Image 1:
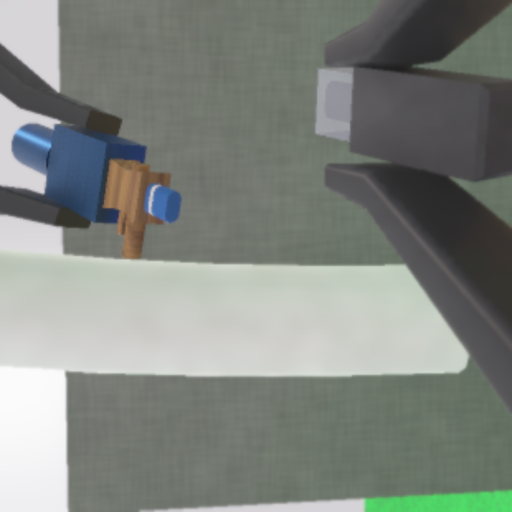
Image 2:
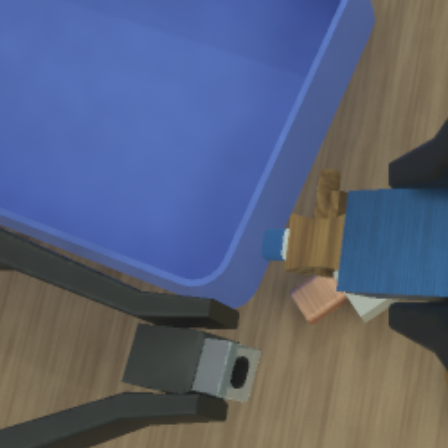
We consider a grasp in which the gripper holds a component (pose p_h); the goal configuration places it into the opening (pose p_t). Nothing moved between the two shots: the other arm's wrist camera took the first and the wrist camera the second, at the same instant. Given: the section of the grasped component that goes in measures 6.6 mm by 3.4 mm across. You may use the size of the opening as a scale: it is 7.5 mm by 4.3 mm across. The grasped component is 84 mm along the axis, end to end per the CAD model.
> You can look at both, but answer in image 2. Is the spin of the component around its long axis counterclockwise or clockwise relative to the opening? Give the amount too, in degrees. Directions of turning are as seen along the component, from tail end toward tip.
Counterclockwise, 9°

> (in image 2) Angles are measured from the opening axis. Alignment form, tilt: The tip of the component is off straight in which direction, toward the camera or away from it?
The tip is off straight by 4° toward the camera.

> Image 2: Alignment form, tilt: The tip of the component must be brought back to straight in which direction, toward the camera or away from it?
The tip must be brought back 4° away from the camera.

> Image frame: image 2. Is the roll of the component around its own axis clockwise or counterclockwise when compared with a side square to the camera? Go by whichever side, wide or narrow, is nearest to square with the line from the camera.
Clockwise

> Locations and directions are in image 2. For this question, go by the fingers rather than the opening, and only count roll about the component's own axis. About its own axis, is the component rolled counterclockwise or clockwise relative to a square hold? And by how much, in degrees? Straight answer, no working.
Clockwise, 10°

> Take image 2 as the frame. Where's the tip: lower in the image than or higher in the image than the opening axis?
Higher

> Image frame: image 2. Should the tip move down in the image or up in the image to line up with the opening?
Down

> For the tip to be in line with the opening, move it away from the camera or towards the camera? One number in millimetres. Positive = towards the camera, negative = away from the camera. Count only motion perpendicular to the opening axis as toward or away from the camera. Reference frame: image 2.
-14
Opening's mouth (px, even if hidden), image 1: (333, 99)
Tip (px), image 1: (173, 207)
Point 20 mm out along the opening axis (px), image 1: (268, 88)
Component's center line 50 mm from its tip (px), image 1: (78, 165)
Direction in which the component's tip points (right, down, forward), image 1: [0.61, 0.13, -0.78]
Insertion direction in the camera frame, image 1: [0.67, 0.14, -0.73]
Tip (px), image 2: (268, 244)
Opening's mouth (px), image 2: (240, 372)
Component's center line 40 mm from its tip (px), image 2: (425, 245)
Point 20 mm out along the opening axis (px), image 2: (296, 381)
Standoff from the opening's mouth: 25 mm
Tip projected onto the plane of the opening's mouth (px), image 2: (198, 245)
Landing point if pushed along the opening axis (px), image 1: (247, 237)

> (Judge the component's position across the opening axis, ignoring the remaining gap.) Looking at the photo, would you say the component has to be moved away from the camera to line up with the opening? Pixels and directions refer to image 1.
Yes
